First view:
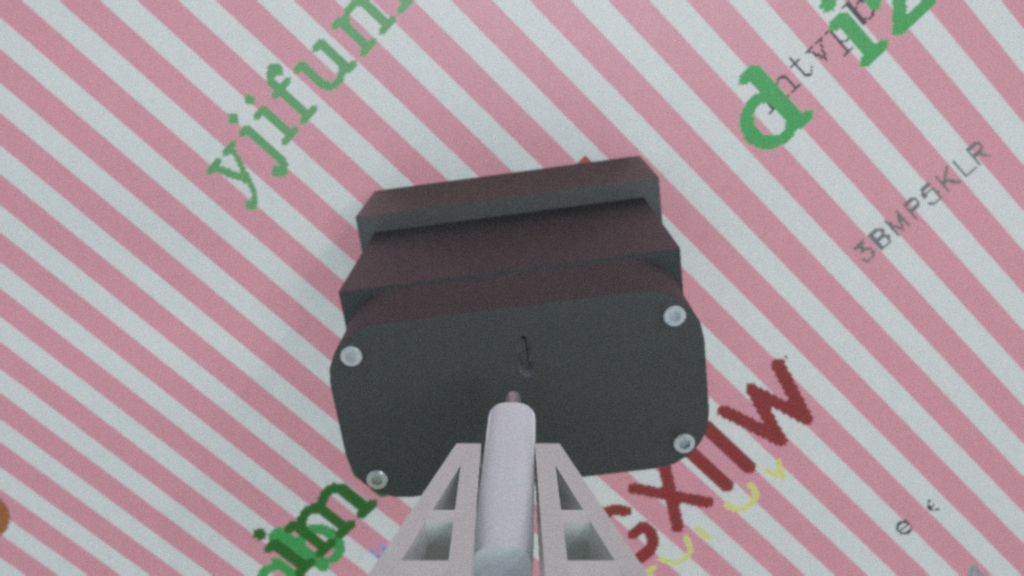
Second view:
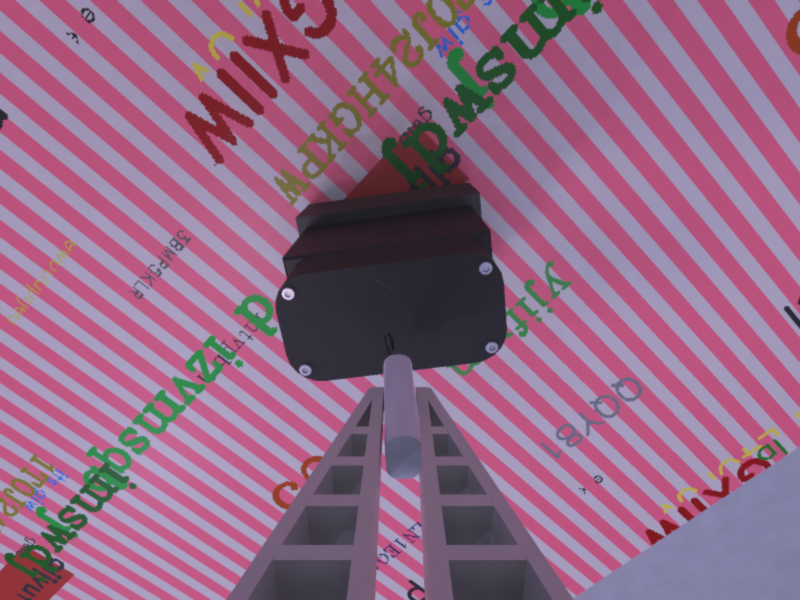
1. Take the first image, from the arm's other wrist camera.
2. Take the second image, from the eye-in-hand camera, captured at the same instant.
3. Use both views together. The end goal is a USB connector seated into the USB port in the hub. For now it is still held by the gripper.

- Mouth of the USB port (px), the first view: [525, 356]
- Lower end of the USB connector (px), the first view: [513, 411]
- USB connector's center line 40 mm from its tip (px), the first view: [503, 553]
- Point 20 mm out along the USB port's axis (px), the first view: [527, 401]
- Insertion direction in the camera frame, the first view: [0.00, -0.32, 0.95]
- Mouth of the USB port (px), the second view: [389, 345]
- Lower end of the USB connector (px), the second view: [396, 360]
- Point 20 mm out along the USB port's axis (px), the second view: [388, 374]
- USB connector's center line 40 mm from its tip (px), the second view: [402, 442]
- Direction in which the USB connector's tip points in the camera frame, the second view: [-0.04, -0.33, 0.94]
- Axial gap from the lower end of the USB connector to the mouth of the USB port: 0.0174 m
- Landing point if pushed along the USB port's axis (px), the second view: [397, 336]
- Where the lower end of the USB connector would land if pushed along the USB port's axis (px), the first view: [512, 371]
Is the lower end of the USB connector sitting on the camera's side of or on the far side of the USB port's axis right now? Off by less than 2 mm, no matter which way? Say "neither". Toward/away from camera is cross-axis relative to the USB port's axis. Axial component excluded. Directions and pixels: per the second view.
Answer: Camera's side
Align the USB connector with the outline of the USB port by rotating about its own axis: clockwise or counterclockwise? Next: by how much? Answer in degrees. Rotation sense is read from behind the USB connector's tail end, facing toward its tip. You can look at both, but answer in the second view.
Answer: Counterclockwise, 7.7°
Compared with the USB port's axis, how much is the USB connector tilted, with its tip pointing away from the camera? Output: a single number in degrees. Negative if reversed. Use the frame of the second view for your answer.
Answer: 1.0
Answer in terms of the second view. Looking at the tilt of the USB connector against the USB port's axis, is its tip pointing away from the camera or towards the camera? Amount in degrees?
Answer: Away, 1.0°
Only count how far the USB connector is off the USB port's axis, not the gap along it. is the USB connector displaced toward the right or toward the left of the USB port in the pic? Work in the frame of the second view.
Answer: toward the right
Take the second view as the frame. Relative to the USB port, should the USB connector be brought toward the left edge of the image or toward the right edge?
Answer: It should be brought toward the left edge.
